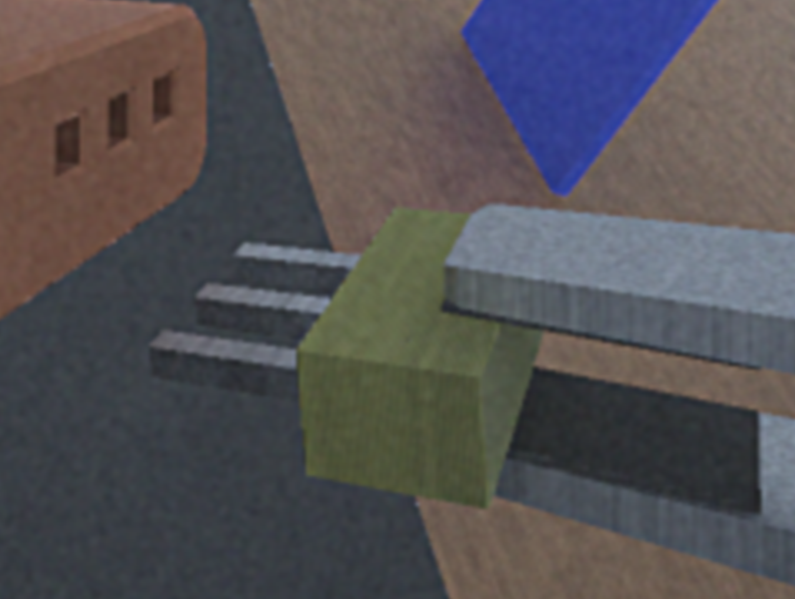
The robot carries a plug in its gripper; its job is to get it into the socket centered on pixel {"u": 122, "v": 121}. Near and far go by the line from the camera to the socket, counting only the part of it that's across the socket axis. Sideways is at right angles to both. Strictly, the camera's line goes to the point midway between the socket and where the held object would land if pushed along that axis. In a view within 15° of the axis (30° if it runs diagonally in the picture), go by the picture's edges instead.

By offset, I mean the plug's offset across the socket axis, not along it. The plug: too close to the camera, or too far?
Too far
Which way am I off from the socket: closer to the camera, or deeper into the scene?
Deeper into the scene.
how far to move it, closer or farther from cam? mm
closer, 9.5 mm
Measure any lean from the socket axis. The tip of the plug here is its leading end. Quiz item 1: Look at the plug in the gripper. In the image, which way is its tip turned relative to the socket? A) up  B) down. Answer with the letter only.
B
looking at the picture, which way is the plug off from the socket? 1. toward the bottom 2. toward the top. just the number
1
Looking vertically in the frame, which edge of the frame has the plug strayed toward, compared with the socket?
The bottom edge
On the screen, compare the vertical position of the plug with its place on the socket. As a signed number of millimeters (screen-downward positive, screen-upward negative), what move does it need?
-19.6 mm
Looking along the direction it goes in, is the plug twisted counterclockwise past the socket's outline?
Yes.
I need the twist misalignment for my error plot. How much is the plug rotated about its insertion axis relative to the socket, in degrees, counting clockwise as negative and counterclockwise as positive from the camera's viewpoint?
4.5°
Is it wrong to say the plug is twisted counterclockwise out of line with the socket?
No
